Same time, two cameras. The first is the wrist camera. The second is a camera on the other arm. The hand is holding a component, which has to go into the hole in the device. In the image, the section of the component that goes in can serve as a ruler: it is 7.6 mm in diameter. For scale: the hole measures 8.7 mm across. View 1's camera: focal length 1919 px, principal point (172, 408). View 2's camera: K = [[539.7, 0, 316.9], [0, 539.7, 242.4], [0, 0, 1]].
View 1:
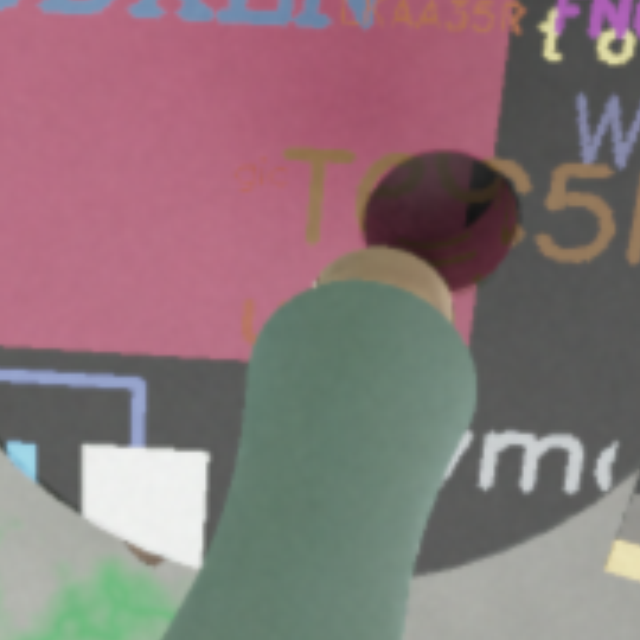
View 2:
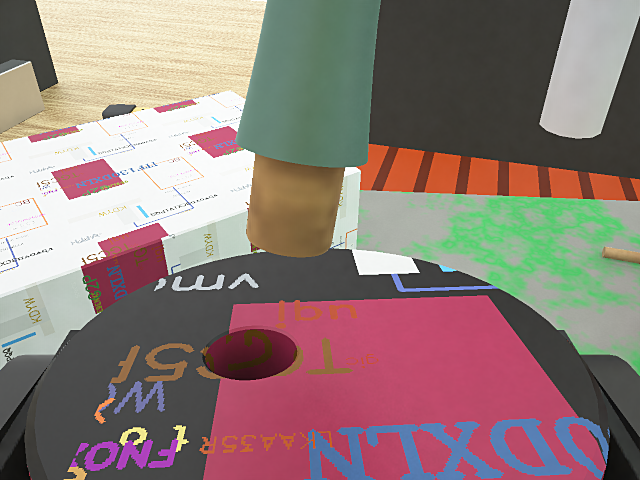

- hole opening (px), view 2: (251, 350)
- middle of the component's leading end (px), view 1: (381, 312)
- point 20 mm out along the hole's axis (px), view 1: (472, 388)
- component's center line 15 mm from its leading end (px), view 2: (314, 64)
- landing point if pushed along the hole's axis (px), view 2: (291, 345)
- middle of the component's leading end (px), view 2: (288, 240)
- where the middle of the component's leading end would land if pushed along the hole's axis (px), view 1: (371, 230)
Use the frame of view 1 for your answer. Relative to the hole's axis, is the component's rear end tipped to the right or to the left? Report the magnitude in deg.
left, 9°
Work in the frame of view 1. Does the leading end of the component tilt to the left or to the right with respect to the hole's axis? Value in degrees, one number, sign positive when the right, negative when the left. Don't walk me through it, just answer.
9
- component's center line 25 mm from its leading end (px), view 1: (308, 574)
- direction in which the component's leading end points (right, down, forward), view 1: [0.21, -0.47, 0.86]
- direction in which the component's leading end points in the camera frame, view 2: [-0.16, 0.92, 0.35]
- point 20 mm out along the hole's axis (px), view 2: (238, 140)
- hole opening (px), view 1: (440, 225)
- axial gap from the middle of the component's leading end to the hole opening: 10.9 mm
